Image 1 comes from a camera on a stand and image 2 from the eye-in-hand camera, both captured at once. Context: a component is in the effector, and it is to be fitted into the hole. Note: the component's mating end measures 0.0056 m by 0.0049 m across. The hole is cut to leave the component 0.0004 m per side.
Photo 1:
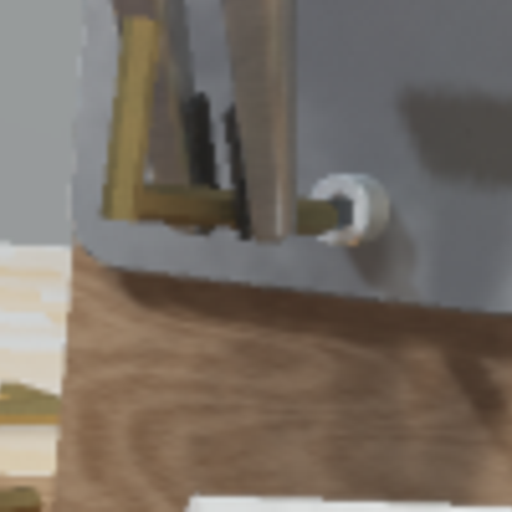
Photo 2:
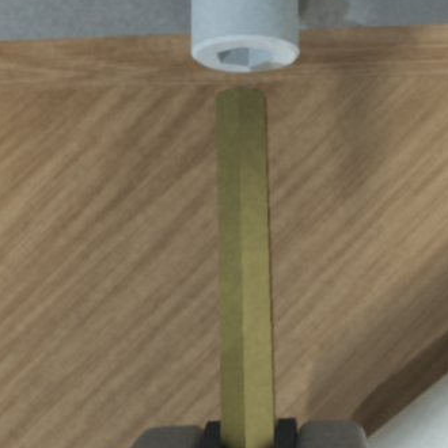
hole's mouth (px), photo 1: (338, 211)
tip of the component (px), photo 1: (324, 218)
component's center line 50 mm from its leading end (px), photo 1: (189, 205)
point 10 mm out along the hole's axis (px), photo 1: (311, 214)
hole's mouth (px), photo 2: (245, 56)
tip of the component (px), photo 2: (241, 94)
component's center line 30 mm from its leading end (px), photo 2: (247, 391)
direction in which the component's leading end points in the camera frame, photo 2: [-0.06, -0.95, 0.32]
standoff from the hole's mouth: 4 mm
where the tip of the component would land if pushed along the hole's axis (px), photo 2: (241, 59)
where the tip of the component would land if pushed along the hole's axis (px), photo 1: (334, 216)

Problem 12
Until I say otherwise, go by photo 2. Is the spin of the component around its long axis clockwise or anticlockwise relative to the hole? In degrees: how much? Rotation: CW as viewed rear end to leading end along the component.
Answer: 0°

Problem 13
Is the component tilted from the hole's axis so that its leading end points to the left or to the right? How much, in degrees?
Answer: left, 1°

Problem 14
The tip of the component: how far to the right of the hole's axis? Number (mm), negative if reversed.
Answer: 0

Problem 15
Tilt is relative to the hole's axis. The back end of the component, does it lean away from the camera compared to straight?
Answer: No

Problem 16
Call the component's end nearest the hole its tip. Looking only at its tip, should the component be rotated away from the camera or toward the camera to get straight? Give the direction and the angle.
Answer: Toward the camera, 5°

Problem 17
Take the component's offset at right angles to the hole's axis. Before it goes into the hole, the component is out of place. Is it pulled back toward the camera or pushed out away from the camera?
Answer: Pushed out

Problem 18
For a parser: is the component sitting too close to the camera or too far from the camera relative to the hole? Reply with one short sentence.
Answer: It is too far from the camera.

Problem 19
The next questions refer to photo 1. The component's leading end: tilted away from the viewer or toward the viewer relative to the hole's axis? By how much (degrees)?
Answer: away, 2°

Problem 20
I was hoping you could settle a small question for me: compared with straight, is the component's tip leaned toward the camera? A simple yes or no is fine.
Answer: No
